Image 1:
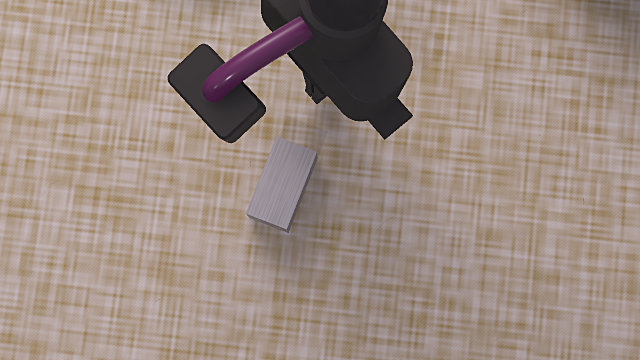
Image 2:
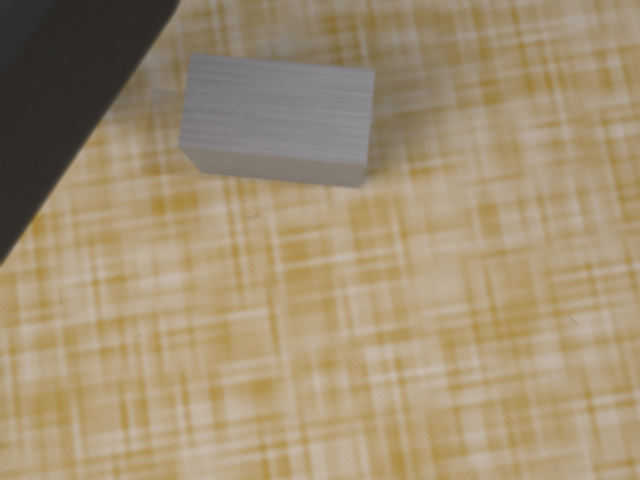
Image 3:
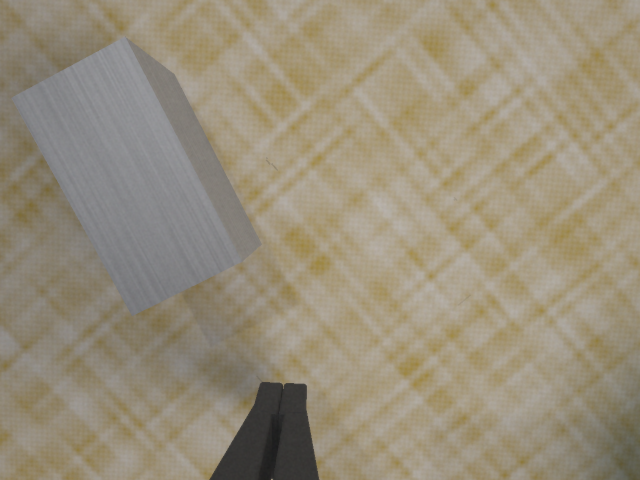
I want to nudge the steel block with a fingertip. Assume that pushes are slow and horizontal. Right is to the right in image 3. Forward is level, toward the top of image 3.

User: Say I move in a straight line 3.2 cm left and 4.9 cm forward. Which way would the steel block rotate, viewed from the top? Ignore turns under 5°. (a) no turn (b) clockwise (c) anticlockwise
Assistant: b

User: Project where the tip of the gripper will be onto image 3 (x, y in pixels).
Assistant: (171, 254)

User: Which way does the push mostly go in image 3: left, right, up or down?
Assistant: up

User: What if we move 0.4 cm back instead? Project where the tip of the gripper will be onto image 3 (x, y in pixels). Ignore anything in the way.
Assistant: (283, 425)
